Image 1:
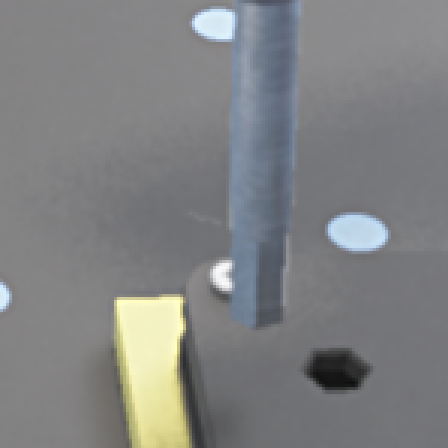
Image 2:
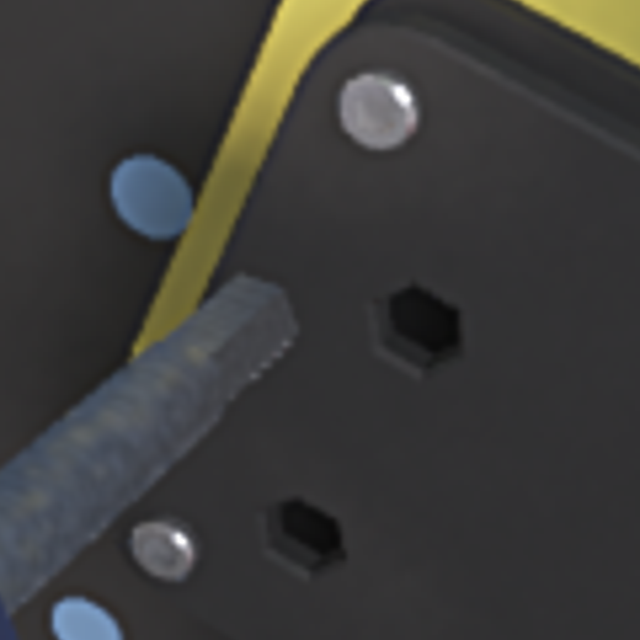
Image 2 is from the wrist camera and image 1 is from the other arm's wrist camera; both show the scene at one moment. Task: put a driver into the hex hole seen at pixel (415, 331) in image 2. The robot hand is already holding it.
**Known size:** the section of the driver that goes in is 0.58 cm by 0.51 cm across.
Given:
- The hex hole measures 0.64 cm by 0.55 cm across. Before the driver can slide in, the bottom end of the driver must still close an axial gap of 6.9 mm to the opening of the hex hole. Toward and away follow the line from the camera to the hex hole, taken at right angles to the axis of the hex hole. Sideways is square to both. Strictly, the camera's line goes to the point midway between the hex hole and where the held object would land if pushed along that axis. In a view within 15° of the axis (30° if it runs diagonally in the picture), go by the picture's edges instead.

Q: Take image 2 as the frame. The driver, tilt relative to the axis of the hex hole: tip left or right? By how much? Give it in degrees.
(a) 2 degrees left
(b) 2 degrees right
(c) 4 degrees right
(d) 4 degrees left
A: c

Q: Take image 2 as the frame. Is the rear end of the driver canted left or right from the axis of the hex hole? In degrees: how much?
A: left, 4 degrees

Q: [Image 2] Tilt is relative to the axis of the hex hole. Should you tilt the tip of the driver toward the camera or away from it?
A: toward

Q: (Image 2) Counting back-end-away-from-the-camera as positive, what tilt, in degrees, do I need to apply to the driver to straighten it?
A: 3 degrees

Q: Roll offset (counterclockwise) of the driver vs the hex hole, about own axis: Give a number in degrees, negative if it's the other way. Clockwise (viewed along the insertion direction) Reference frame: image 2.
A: 16

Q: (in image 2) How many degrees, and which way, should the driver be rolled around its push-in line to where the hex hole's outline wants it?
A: 16° clockwise.
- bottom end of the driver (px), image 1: (257, 314)
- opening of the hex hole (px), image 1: (336, 369)
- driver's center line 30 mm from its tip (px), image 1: (265, 29)
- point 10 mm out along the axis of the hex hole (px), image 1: (348, 288)
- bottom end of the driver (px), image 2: (258, 315)
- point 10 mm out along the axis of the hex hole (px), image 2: (355, 415)
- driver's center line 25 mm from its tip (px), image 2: (40, 509)
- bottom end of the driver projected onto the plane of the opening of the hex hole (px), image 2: (303, 261)
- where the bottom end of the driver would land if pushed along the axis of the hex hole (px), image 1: (250, 370)
